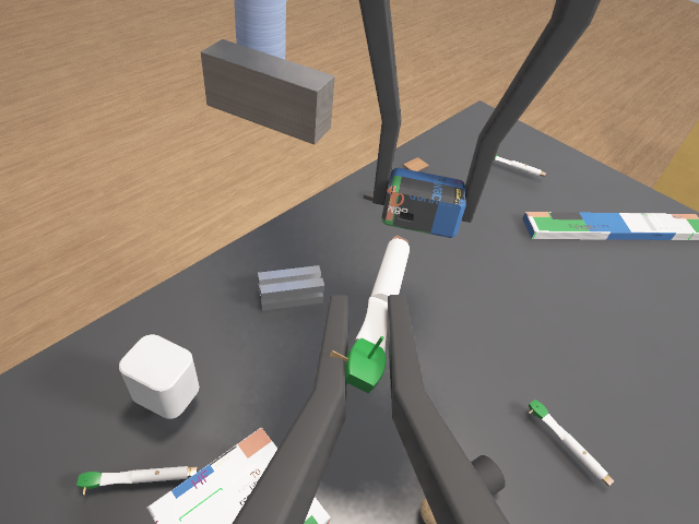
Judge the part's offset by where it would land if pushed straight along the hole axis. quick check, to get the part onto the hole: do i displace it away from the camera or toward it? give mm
away from the camera, 4.5 mm

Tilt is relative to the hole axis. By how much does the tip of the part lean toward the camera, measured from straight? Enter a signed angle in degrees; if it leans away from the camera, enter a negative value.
-4.0°

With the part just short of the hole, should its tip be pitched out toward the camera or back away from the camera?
Out toward the camera

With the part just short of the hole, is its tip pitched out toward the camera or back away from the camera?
Back away from the camera

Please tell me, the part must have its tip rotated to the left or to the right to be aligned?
To the left.

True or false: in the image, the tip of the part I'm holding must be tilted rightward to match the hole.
False

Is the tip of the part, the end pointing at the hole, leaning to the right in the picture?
Yes

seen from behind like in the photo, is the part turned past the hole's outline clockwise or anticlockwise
clockwise

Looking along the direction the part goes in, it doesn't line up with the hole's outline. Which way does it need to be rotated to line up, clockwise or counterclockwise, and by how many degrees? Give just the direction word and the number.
counterclockwise 15.9

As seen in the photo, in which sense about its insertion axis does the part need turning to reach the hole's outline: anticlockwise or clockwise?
anticlockwise
